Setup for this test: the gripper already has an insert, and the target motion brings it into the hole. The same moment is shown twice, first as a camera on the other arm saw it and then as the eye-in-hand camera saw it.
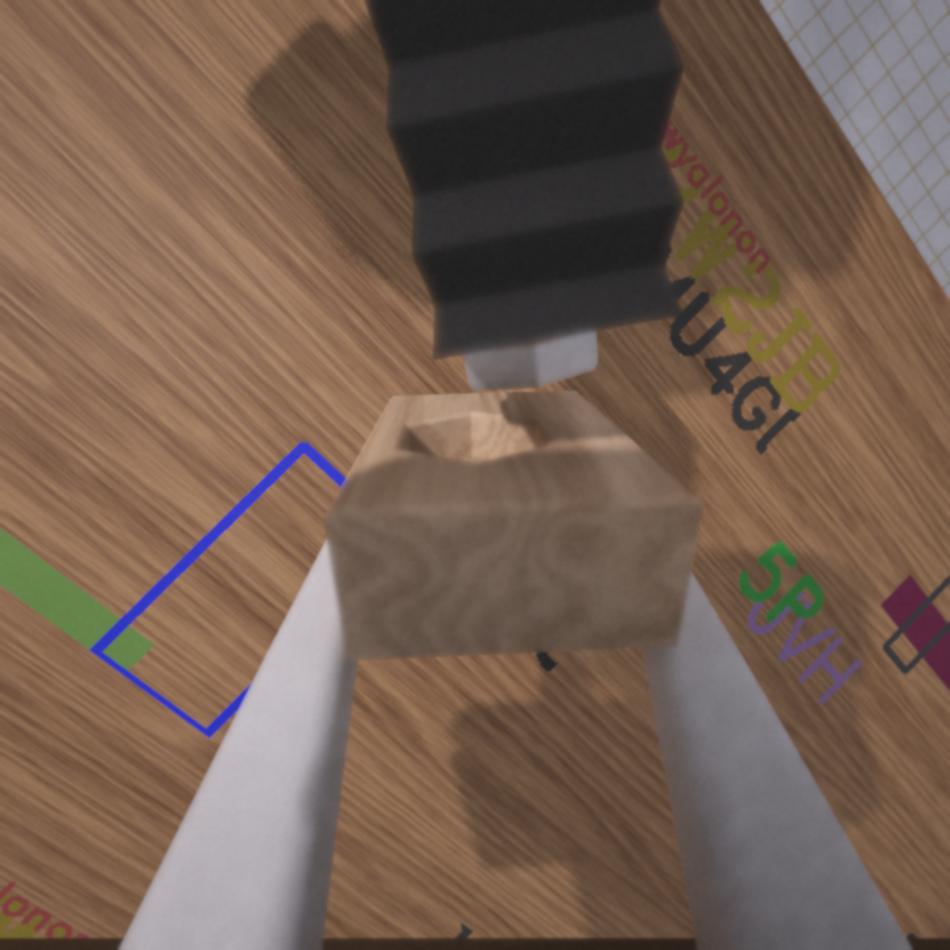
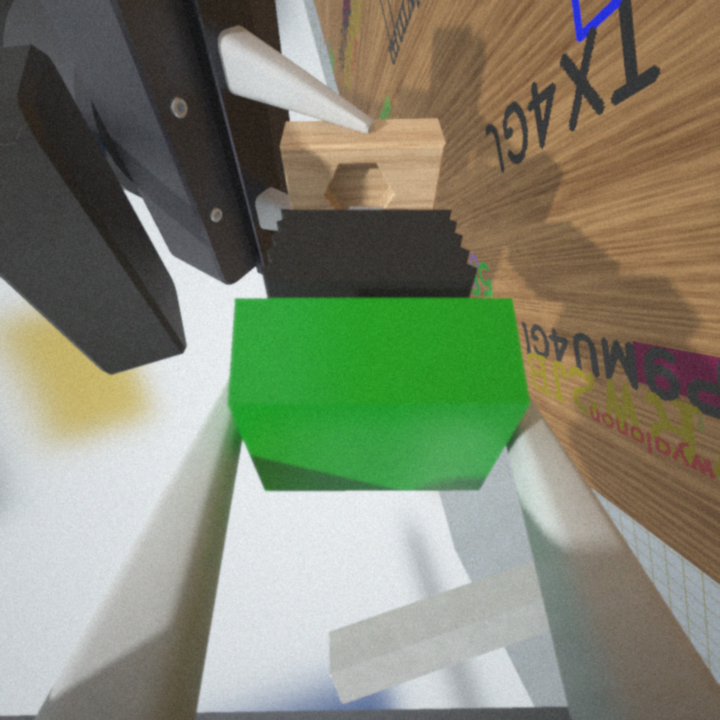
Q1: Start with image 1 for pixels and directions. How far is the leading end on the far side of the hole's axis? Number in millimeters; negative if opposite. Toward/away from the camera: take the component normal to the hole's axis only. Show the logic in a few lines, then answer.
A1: Image 1: leading end at (528, 373), hole at (473, 432)
Image 2: leading end at (365, 230), hole at (358, 195)
Let g be the gap along the axis, d the offset away from image 1's camera, and s the offset to the right in image 1
s ≈ 6.8 mm
In image 1 it looks 7.1 mm out along the axis: 0.95 g + 0.3 d - 0.02 s = 7.1
In image 2 it looks 1.7 mm across the axis (right is positive): 1.0 d - 0.1 s = 1.7
Solving: g = 6.9 mm, d = 2.4 mm
=> 2.4

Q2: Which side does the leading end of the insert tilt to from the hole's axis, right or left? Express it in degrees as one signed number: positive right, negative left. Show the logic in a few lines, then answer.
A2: Leading end at (528, 373)
30 mm back along its center line: (490, 70)
If it were straight, that would be at (535, 65)
The difference has a component of 45.3 px left
At about 10.26 px/mm, that's 45.3 / 10.26 = 4.4 mm
Its tail end leans asin(4.4 / 30) = 8° that way, so its leading end points right
=> 8

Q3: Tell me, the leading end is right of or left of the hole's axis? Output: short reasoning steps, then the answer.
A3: Leading end at (528, 373), hole at (473, 432)
Gap along the axis ≈ 6.8 mm
Pushed straight in, it lands at (527, 427)
Its miss has a component of 54.4 px right
Scale that way ≈ 7.95 px/mm
Offset = 54.4 / 7.95 = 6.8 mm
=> Right
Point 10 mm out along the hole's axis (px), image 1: (471, 350)
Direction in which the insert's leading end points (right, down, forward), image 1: [0.17, 0.91, 0.38]
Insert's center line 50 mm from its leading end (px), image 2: (370, 349)
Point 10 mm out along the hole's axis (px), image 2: (359, 214)
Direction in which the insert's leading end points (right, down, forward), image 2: [-0.01, -0.72, 0.69]
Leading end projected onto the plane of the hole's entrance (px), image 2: (364, 216)

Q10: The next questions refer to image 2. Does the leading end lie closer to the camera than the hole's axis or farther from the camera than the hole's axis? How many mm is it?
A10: Farther, 7.1 mm
